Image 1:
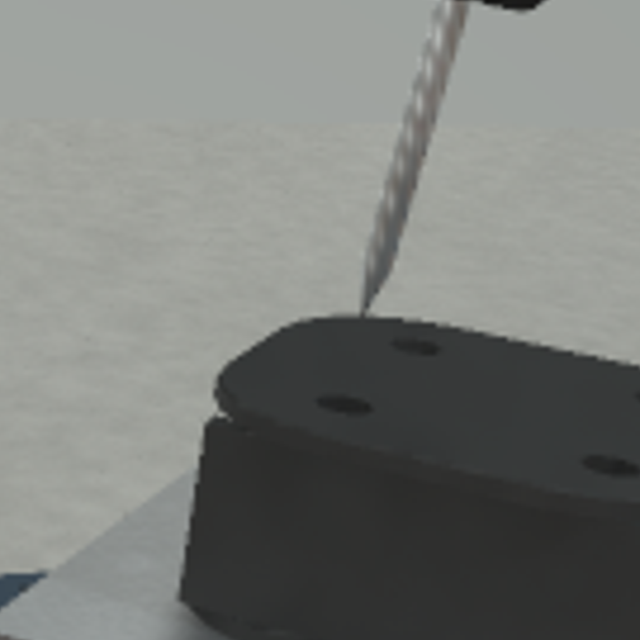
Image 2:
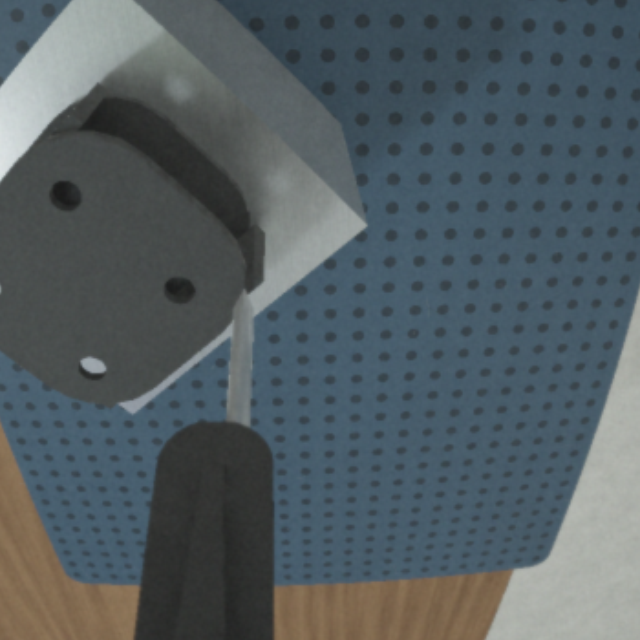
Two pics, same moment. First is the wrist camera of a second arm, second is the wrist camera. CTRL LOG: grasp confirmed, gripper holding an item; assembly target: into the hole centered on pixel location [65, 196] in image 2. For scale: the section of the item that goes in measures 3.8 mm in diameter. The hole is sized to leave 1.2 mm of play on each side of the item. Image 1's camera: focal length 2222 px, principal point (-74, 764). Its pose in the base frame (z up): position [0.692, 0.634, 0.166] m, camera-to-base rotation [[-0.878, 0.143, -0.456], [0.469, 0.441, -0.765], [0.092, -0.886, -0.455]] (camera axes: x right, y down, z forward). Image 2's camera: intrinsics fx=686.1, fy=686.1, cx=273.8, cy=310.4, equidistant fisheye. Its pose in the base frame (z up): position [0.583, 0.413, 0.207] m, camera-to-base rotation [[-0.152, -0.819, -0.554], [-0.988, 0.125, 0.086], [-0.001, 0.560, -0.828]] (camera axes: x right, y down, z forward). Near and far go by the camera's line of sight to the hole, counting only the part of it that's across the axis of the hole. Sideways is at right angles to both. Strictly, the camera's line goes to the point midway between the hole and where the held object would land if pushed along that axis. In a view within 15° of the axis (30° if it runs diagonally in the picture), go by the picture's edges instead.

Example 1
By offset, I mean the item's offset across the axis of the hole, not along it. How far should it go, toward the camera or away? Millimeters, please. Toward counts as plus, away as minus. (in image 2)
+8 mm
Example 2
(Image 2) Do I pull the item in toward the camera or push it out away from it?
Pull it in toward the camera, 8 mm.
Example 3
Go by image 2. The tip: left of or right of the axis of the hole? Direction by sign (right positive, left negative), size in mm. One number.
37
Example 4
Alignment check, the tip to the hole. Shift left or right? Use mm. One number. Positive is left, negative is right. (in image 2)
37
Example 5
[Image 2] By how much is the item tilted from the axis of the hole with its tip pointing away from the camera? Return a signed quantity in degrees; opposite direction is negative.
-7
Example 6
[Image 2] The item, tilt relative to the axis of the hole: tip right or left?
Left
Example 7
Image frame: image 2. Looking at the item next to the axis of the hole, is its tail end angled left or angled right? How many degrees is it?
2° right
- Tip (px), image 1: (362, 314)
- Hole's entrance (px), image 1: (344, 404)
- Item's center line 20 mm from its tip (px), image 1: (411, 148)
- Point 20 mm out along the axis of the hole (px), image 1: (379, 216)
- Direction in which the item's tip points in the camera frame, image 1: [-0.20, 0.89, 0.41]
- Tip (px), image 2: (244, 290)
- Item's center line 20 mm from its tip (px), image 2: (240, 365)
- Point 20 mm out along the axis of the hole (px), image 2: (32, 249)
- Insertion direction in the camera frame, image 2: [0.00, -0.56, 0.83]
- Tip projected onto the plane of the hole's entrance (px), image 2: (244, 289)
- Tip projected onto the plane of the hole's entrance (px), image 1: (362, 315)
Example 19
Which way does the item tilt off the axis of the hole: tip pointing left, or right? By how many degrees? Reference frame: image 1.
6° left
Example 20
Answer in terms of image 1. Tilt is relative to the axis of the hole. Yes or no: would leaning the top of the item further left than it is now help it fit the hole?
yes
